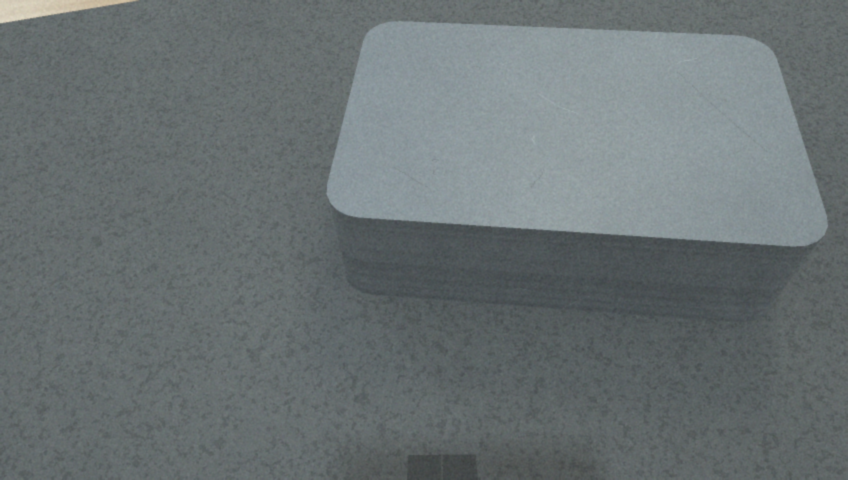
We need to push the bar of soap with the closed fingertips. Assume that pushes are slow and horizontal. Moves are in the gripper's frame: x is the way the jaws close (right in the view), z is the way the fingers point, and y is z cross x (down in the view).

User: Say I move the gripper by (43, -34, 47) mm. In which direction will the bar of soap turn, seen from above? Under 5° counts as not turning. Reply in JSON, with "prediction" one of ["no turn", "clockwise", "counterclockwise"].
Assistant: {"prediction": "counterclockwise"}

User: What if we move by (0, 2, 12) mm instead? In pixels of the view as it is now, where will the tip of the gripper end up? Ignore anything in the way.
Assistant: (441, 443)
